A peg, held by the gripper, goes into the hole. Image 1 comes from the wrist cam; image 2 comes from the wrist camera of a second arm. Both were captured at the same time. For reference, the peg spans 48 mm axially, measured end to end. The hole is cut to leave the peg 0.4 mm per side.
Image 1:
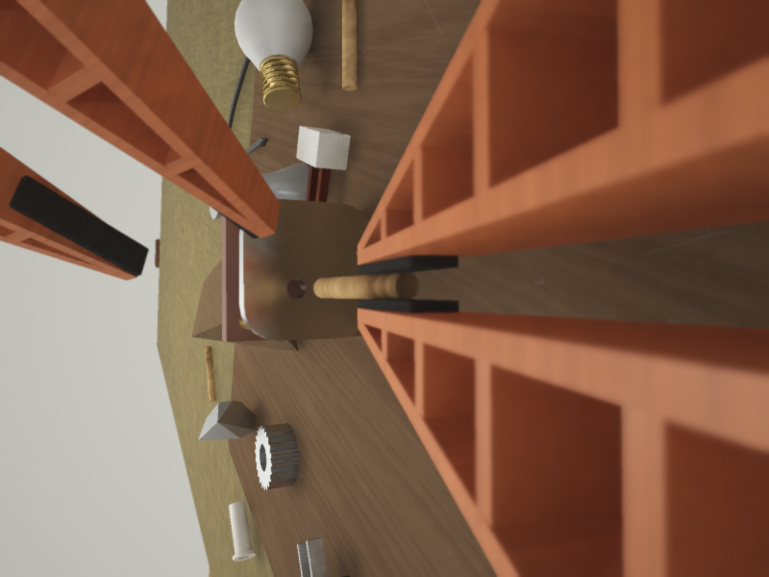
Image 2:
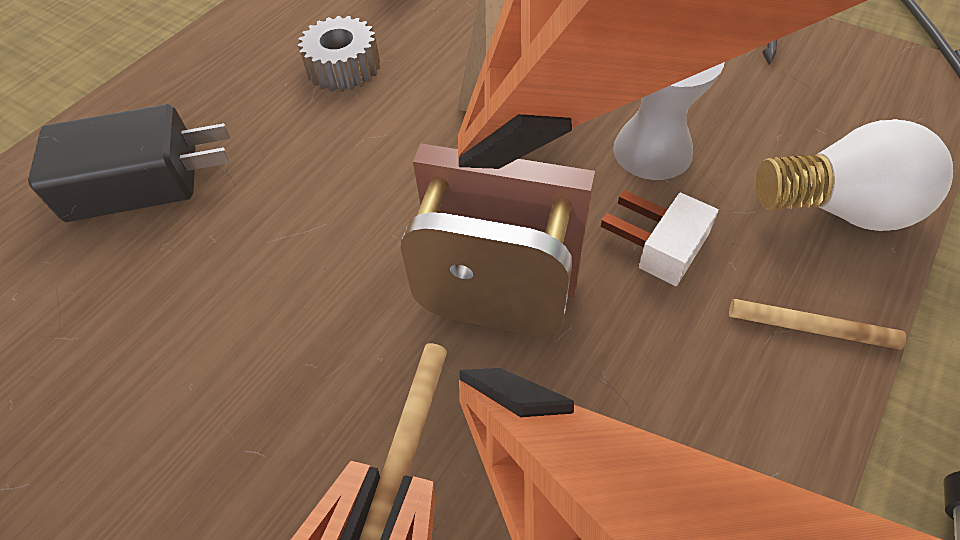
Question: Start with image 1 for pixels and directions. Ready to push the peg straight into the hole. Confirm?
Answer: Yes. It's lined up and straight, so push it straight in.
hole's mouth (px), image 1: (296, 288)
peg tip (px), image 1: (323, 288)
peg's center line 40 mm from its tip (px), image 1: (389, 286)
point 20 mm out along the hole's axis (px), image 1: (318, 288)
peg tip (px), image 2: (436, 349)
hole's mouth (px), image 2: (461, 271)
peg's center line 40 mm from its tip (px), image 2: (382, 513)
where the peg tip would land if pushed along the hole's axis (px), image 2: (461, 271)
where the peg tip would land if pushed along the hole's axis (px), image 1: (296, 288)
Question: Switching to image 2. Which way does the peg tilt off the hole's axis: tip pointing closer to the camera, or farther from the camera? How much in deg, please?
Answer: 0°
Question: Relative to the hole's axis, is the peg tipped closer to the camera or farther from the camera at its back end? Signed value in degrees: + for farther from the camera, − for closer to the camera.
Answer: 0
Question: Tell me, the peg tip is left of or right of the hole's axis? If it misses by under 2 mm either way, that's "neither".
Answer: neither
